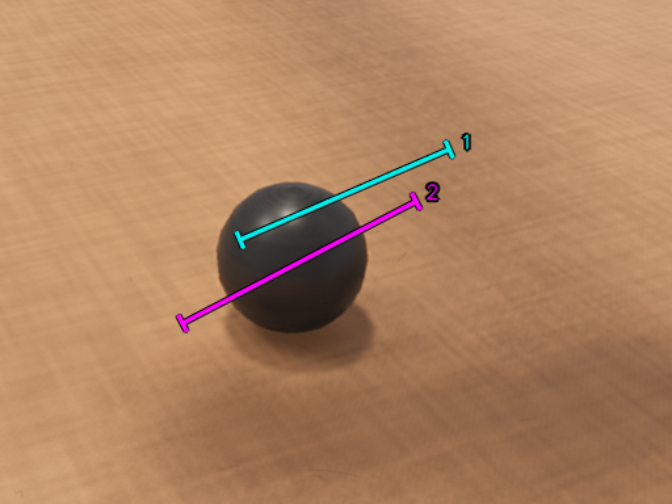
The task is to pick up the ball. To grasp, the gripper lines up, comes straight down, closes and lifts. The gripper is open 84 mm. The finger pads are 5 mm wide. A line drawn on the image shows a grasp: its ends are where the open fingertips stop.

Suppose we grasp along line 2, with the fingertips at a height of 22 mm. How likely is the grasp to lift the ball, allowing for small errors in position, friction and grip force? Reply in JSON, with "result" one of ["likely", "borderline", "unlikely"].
{"result": "likely"}
